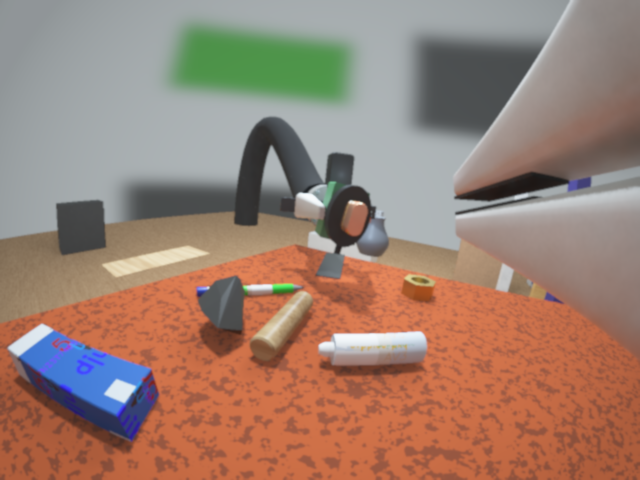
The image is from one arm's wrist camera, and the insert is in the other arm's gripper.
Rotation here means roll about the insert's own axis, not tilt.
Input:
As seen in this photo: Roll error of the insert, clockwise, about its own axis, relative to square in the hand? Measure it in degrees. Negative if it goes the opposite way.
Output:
11
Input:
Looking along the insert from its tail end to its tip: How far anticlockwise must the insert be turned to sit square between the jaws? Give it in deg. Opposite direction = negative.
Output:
-11
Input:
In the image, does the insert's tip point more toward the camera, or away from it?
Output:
toward
